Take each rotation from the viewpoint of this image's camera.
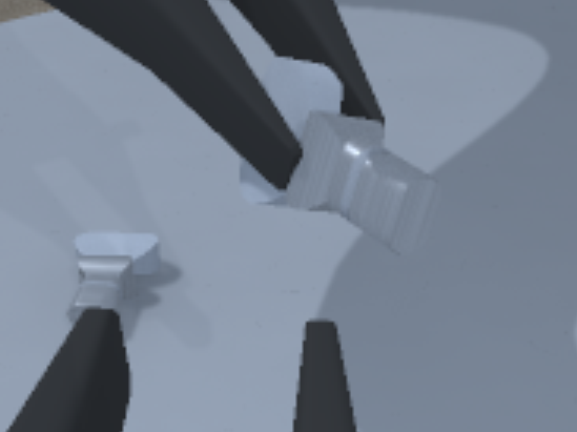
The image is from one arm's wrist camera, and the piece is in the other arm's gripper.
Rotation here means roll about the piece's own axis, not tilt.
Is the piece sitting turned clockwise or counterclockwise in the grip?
clockwise
